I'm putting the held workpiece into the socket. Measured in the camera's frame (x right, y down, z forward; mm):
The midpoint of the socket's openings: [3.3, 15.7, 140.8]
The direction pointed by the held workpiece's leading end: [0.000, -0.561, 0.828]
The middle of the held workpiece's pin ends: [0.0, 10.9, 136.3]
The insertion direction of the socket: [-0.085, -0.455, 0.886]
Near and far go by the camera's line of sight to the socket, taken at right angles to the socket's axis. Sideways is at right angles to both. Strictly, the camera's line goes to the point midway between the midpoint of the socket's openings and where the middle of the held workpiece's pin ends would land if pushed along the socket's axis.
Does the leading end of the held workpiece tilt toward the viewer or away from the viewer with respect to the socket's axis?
Toward

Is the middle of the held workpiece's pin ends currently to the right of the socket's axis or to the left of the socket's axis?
Left

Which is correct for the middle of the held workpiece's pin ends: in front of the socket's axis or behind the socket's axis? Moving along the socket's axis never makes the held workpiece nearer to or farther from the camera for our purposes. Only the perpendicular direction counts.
In front

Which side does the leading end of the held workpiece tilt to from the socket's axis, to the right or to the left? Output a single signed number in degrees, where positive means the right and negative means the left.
+6
